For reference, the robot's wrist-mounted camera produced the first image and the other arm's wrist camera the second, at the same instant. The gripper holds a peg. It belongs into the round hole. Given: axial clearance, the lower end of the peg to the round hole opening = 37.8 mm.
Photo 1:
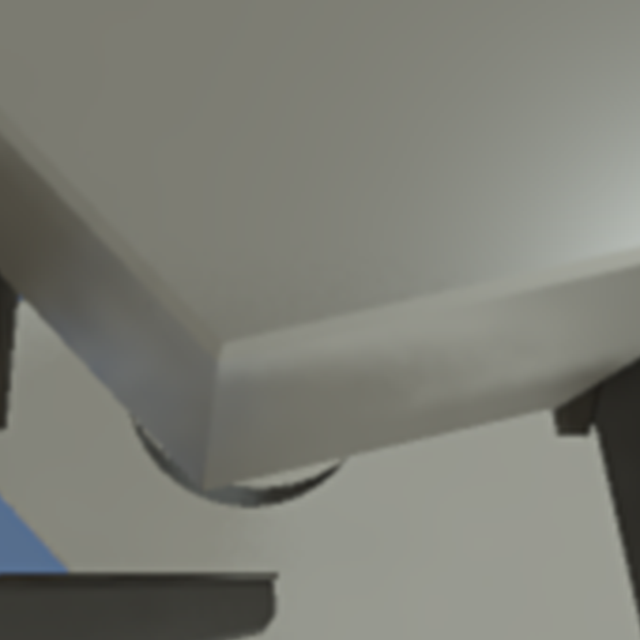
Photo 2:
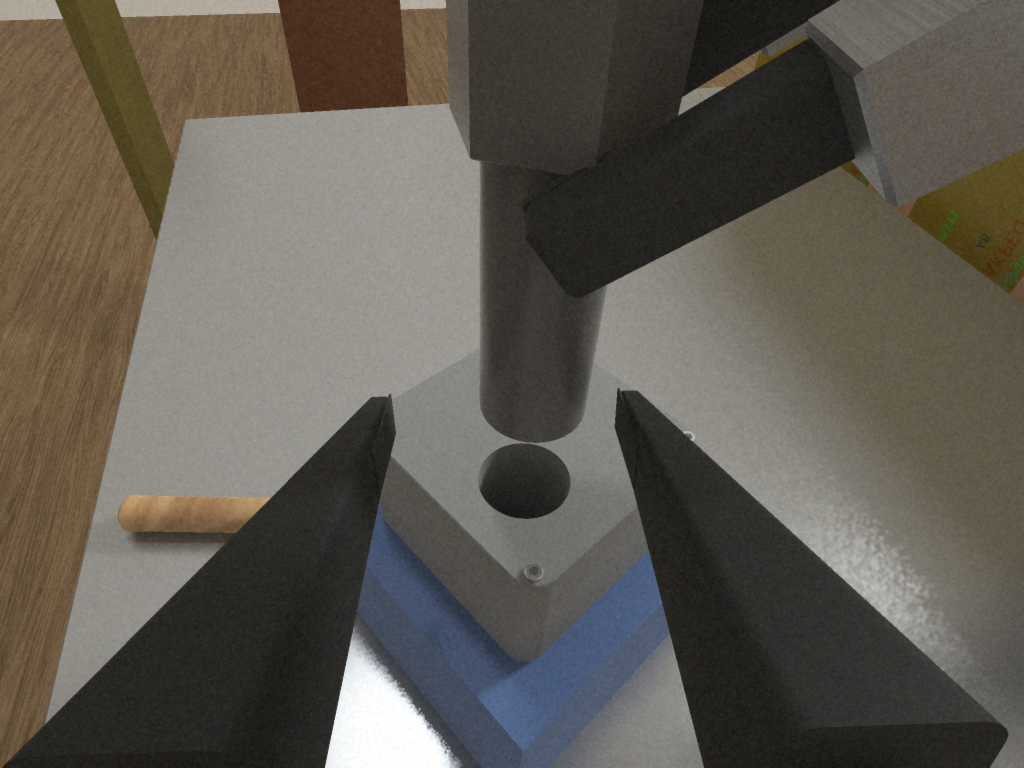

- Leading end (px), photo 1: (256, 340)
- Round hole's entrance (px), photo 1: (248, 383)
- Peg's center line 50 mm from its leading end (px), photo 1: (279, 243)
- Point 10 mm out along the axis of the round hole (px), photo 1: (251, 372)
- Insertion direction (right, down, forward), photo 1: [0.01, 0.25, 0.97]
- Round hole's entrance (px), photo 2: (524, 479)
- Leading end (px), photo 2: (532, 401)
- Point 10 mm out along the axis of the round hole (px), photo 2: (525, 460)
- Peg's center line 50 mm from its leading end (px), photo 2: (546, 251)
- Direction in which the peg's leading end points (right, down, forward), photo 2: [-0.04, 0.70, 0.72]
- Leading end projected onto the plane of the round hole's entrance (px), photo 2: (525, 481)
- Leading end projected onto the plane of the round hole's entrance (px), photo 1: (242, 387)
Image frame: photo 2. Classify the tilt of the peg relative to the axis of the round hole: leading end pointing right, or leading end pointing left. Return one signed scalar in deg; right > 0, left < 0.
0.0
